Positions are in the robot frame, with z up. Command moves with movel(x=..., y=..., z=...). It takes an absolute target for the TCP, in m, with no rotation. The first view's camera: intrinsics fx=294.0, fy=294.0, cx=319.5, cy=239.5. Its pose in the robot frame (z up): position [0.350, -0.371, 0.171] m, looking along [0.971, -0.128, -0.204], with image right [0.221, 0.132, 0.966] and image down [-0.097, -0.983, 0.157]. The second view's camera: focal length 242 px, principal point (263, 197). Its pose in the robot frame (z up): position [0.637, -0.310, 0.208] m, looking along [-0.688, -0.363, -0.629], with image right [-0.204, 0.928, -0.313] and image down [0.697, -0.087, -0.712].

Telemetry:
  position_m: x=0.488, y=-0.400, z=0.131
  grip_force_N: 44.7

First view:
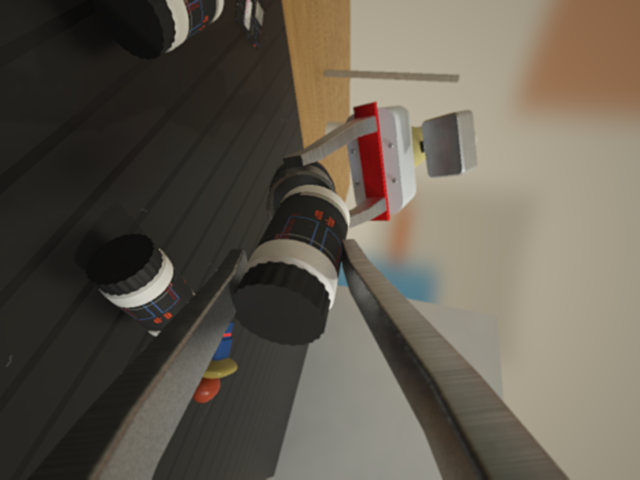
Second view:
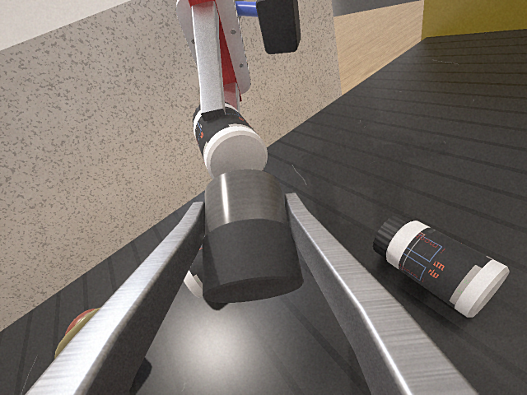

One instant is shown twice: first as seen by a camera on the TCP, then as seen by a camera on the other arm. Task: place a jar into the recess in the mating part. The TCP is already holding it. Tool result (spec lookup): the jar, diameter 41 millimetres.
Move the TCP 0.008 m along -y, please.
movel(x=0.488, y=-0.408, z=0.131)
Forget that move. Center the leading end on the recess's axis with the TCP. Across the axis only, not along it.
movel(x=0.486, y=-0.402, z=0.125)
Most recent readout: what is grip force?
44.7 N
